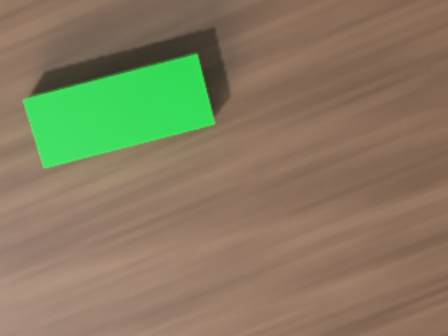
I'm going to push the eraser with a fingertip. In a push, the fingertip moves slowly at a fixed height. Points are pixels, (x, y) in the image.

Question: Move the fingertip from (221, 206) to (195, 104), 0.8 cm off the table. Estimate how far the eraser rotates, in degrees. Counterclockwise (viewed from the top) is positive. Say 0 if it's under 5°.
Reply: 22
